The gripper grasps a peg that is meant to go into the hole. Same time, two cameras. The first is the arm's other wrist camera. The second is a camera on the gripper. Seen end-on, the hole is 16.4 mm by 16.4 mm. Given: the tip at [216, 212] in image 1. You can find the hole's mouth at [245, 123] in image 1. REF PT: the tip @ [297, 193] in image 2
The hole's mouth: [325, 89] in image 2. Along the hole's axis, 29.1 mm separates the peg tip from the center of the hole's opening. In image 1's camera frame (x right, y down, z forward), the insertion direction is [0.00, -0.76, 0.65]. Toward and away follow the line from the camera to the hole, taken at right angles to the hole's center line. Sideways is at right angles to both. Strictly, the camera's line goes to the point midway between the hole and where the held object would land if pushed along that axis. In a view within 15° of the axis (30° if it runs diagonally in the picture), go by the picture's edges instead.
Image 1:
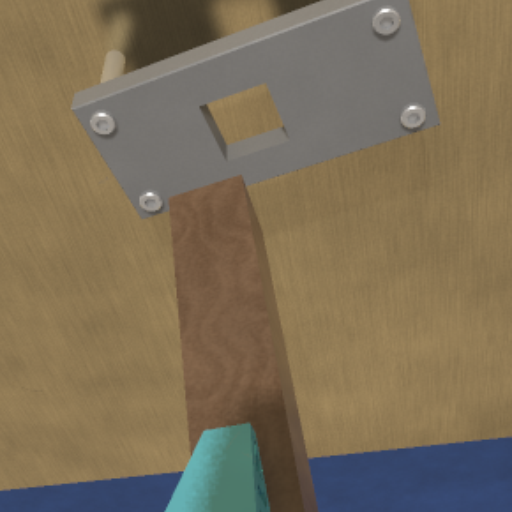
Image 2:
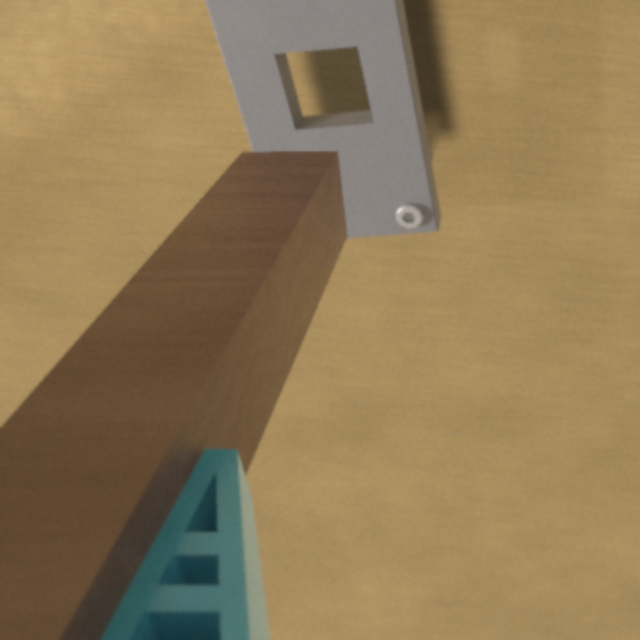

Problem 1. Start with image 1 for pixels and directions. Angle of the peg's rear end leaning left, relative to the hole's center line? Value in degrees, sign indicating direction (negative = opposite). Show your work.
Tip at [216, 212]
50 mm back along its center line: [242, 392]
If it were straight, that would be at [209, 398]
The difference has a component of 33.1 px right
At about 5.75 px/mm, that's 33.1 / 5.75 = 5.8 mm
Its rear end leans asin(5.8 / 50) = 7° that way, so its tip points left
So: -7
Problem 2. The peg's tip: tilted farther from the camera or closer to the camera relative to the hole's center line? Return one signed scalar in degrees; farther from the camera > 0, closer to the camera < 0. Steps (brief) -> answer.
If it were straight, the peg would be seen about 40° from end-on
It's seen about 38° from end-on
Its rear end leans 40 - 38 = 2° closer to the camera, so its tip points farther from the camera
So: 2
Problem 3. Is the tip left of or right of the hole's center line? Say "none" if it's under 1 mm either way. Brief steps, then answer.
Tip at [216, 212], hole at [245, 123]
Gap along the axis ≈ 29.1 mm
Pushed straight in, it lands at [219, 132]
Its miss has a component of 26.0 px left
Scale that way ≈ 4.26 px/mm
Offset = 26.0 / 4.26 = 6.1 mm
So: Left
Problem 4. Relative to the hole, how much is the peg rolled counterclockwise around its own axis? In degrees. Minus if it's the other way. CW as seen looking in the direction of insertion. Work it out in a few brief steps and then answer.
Across its tip, its midline runs from [184, 222] to [248, 202]
Matched to the hole, that would run from [185, 224] to [247, 200]
So it's rolled about 5° clockwise
So: -5
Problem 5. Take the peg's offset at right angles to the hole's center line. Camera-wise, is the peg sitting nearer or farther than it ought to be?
farther
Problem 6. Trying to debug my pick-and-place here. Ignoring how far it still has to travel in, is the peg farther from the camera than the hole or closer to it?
Farther
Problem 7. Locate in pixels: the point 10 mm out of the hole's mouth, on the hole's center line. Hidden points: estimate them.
[245, 149]
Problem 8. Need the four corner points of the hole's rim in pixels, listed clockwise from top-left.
[198, 106], [265, 83], [290, 140], [226, 161]
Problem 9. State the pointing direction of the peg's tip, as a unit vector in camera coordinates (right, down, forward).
[-0.12, -0.74, 0.67]
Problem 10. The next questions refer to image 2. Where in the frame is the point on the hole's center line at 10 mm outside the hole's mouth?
[313, 110]
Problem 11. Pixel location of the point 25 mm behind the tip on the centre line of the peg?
[253, 264]
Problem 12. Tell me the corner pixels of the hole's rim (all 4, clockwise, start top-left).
[274, 53], [357, 46], [374, 123], [295, 130]
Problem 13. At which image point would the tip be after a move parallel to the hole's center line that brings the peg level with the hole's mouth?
[332, 119]
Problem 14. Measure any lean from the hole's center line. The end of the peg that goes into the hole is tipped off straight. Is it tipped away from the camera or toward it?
away
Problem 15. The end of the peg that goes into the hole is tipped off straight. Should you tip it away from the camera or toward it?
toward
